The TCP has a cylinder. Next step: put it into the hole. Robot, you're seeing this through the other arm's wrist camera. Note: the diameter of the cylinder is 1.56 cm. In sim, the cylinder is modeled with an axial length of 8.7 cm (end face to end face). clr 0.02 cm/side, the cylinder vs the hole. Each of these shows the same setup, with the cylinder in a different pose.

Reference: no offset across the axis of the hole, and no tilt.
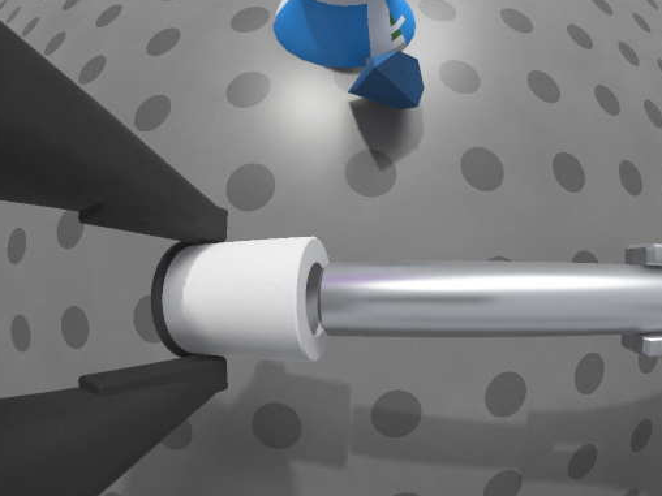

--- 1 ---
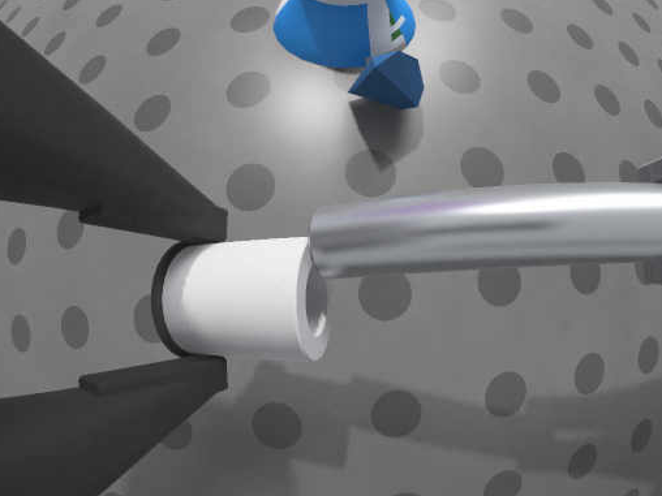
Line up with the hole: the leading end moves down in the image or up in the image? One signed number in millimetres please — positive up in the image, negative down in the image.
-11.9
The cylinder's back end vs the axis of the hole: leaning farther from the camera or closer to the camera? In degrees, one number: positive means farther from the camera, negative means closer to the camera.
-9
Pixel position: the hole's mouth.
(317, 299)
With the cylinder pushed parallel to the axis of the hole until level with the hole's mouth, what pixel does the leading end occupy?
(317, 243)

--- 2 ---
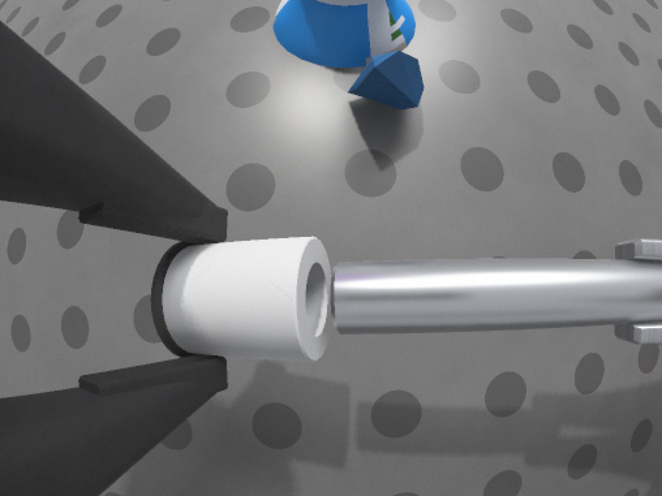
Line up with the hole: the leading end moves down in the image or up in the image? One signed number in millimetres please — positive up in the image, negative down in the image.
-0.2
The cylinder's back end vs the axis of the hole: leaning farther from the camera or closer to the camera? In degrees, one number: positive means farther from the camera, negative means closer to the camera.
4
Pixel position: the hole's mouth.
(317, 299)
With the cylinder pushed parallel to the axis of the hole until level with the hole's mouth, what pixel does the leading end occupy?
(319, 298)

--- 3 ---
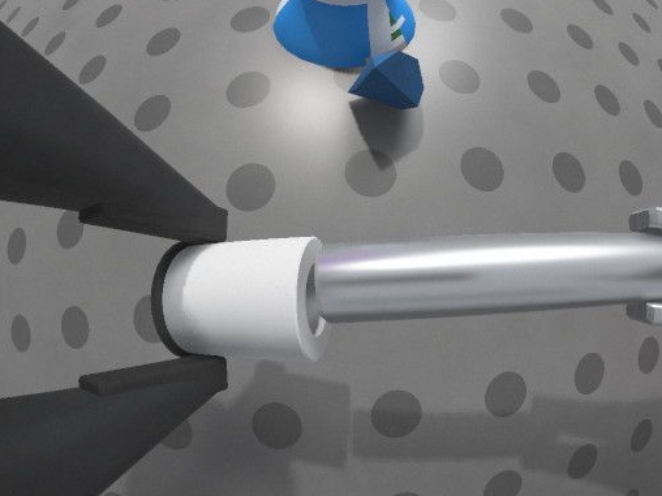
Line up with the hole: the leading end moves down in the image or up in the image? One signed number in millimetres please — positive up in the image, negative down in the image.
-3.1
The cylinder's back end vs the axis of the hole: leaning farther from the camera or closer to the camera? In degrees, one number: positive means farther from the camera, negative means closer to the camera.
4
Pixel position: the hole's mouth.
(317, 299)
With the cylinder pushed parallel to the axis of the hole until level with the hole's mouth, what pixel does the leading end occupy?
(309, 284)

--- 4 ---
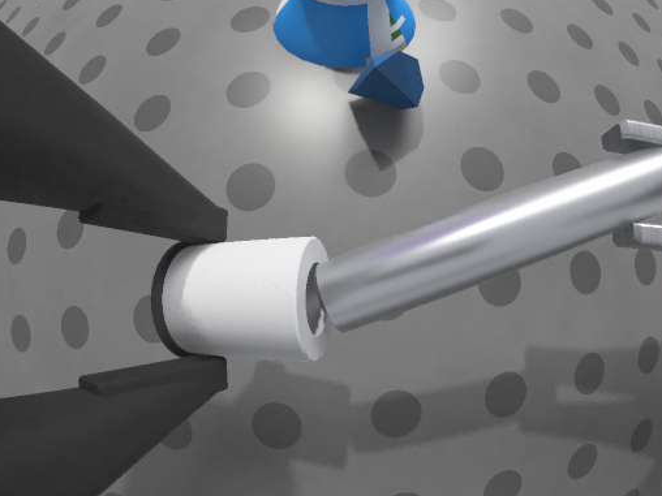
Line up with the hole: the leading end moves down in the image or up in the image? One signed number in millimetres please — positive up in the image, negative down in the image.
0.0
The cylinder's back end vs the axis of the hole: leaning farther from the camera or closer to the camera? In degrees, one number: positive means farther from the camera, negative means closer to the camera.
-2
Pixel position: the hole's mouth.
(317, 299)
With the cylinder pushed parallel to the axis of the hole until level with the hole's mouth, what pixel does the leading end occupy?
(317, 299)

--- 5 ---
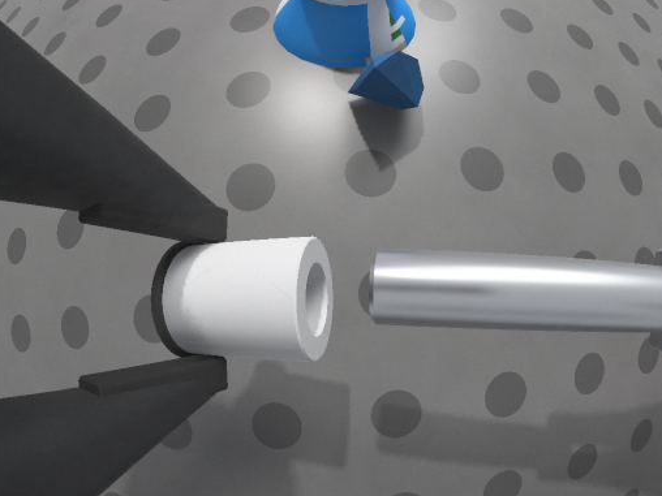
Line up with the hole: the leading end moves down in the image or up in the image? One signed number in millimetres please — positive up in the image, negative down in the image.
-2.6
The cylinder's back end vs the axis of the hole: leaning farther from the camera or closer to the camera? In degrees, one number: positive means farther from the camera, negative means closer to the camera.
0
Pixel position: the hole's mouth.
(317, 299)
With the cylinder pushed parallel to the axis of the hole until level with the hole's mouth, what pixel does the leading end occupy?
(317, 287)

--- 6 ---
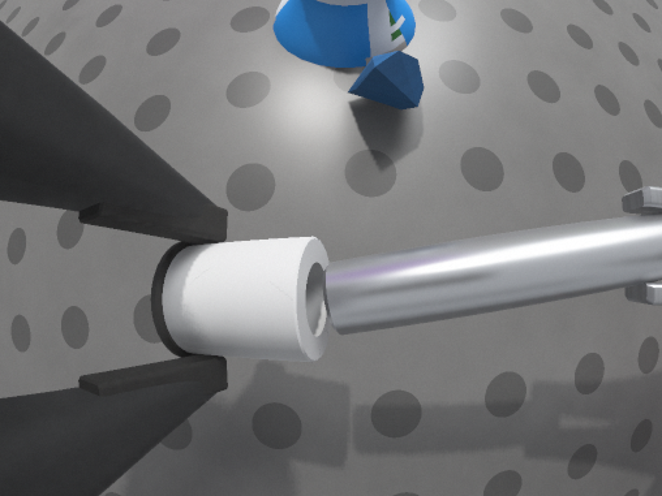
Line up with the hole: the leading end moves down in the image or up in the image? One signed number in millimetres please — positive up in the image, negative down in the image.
0.0
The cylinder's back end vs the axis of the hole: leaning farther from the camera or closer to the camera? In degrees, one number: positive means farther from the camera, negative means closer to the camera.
0
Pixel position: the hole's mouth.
(317, 299)
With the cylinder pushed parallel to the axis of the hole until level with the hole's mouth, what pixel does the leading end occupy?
(317, 299)

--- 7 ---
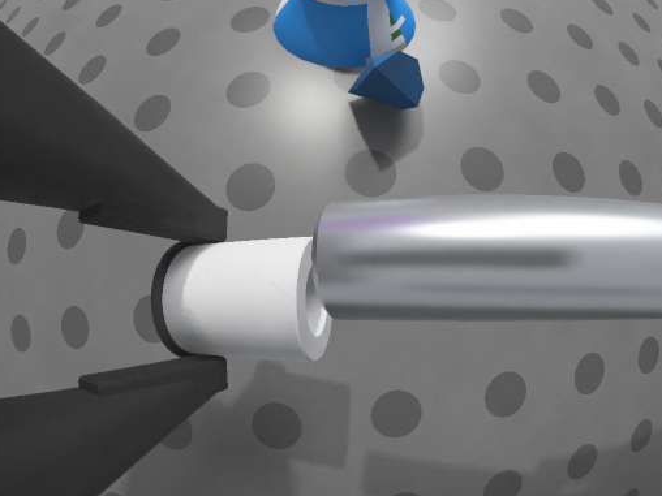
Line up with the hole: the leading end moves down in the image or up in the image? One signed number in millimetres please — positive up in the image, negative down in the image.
-6.3
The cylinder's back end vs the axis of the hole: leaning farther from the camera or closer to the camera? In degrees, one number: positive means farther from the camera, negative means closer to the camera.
-4
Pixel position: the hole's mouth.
(317, 299)
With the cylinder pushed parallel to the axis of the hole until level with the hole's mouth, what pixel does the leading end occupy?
(262, 263)
